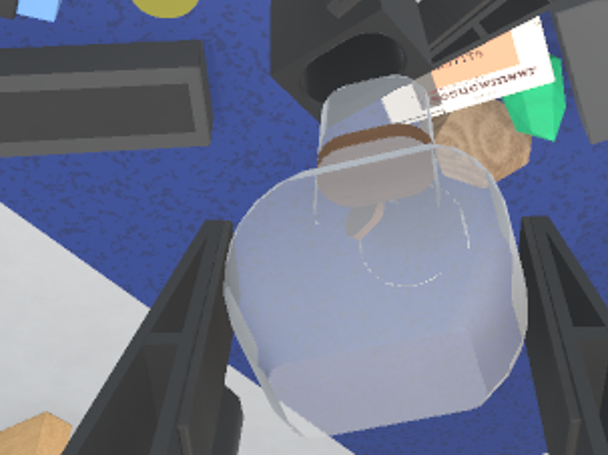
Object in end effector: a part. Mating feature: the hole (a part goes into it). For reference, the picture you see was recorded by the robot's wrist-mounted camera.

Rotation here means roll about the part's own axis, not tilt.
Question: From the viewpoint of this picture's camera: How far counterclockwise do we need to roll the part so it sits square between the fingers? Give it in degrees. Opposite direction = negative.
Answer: -15
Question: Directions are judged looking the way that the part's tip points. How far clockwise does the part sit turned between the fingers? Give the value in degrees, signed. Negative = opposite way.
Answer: -15
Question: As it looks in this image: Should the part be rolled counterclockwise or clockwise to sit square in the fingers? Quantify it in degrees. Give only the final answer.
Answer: clockwise, 15°
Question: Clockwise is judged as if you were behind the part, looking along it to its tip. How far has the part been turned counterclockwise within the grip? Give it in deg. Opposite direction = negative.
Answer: 15
